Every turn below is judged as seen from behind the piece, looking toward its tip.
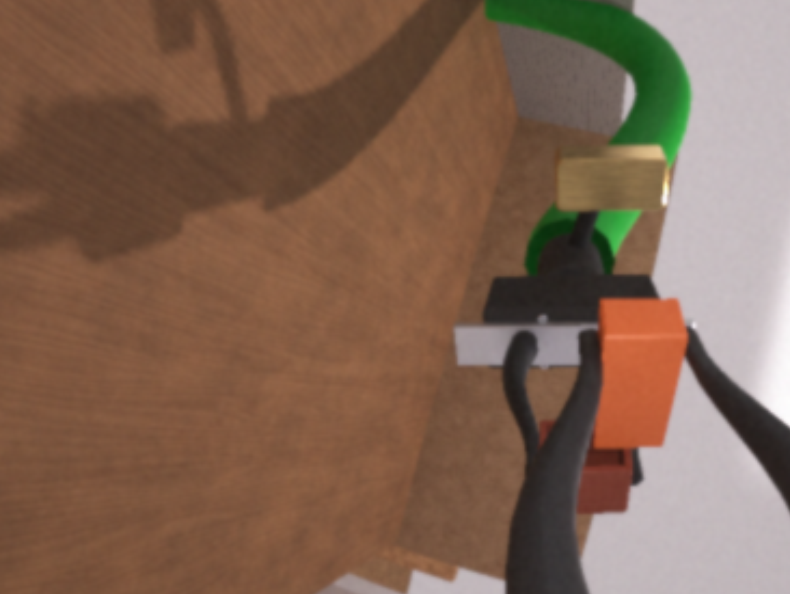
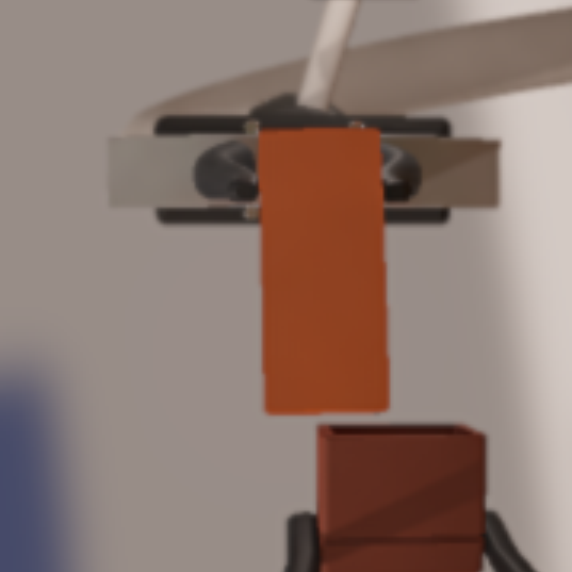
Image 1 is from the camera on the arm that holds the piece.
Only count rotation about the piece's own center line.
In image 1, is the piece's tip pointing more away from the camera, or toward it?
Away
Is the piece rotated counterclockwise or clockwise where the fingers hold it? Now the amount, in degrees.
0 deg
